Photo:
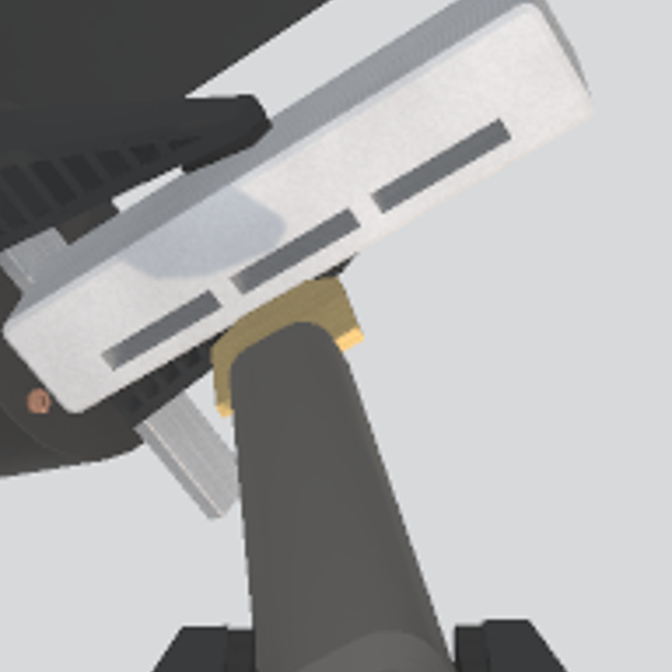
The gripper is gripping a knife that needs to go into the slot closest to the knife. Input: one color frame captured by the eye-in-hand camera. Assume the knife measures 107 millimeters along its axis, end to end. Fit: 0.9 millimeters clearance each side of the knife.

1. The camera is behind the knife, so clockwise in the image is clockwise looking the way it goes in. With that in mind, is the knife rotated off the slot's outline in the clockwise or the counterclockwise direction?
It's rotated off in the clockwise direction.
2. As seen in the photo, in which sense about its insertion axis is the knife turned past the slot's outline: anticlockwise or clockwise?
clockwise
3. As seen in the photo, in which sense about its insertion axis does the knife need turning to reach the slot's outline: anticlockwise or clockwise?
anticlockwise
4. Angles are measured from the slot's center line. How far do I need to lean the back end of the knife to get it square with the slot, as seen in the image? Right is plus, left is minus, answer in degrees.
-8°
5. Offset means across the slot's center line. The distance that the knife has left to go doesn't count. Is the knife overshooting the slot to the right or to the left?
left
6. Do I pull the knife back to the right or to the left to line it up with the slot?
right
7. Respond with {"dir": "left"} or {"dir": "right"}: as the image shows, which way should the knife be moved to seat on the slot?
{"dir": "right"}
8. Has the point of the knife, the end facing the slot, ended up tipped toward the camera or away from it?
Away from it
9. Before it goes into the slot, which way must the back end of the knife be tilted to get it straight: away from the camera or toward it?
The back end must be tilted 11° away from the camera.
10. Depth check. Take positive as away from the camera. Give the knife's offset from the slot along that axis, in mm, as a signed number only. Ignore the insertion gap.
+3
